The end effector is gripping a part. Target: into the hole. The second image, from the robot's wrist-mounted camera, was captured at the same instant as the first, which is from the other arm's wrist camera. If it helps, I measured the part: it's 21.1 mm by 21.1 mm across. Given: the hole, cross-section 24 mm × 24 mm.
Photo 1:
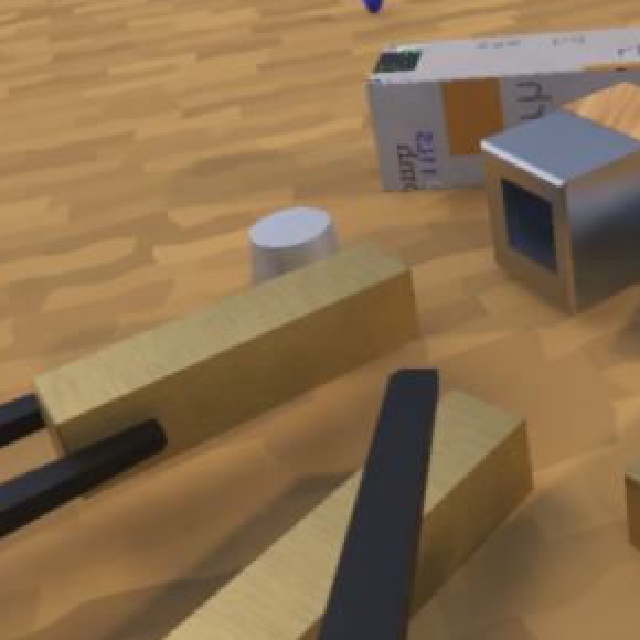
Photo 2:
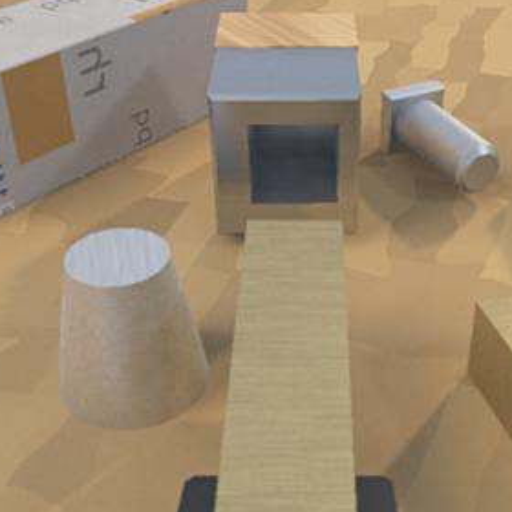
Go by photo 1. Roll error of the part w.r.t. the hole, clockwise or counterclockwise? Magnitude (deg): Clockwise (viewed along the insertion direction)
0°
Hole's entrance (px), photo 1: (529, 225)
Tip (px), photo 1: (396, 287)
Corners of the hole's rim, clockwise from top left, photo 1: (500, 175), (551, 202), (558, 276), (508, 246)
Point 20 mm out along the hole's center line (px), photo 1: (471, 251)
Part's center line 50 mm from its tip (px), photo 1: (215, 368)
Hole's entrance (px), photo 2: (294, 164)
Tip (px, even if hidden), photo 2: (295, 257)
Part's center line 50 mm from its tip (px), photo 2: (290, 409)
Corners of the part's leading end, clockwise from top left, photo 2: (250, 221), (339, 221), (337, 292), (253, 292)
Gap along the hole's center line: 45 mm
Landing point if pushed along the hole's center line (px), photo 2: (296, 164)
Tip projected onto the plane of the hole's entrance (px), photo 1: (530, 225)
